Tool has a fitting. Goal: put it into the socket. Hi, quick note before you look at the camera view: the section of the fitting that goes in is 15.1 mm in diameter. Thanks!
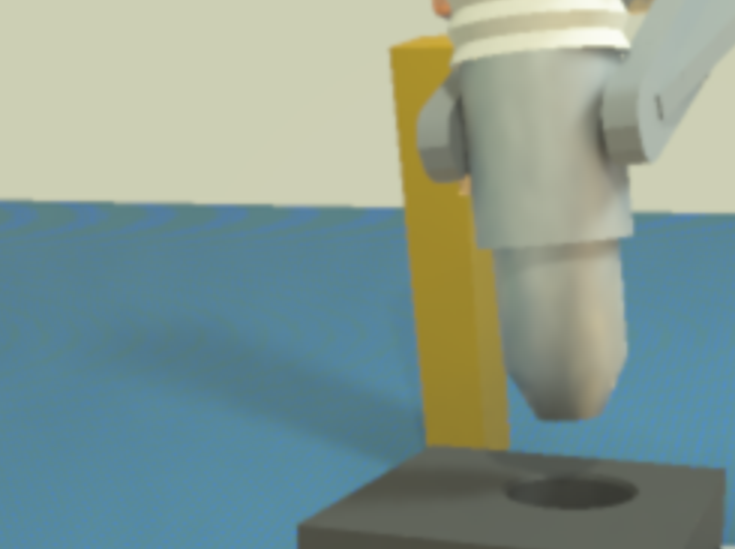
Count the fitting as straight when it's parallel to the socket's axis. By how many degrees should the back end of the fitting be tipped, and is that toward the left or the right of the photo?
5.7°, toward the right.
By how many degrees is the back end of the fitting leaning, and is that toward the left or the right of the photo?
5.7°, toward the left.
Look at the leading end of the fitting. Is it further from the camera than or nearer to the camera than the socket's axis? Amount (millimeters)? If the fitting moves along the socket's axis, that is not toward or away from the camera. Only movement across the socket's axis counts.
further, 4.3 mm
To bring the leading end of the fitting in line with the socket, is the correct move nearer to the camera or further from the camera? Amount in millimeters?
nearer, 4.3 mm
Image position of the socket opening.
(569, 489)
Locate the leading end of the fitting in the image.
(569, 415)
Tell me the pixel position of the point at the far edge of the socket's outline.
(570, 473)
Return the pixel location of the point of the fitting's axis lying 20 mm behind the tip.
(555, 251)
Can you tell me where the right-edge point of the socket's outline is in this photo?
(633, 490)
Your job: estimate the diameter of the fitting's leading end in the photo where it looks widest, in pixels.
66 px
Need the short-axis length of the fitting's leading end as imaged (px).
13 px
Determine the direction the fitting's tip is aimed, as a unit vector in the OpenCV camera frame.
[0.09, 0.98, 0.19]
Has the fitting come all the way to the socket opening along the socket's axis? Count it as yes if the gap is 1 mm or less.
no
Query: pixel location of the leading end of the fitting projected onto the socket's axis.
(570, 422)
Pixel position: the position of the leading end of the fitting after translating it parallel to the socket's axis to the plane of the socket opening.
(568, 480)
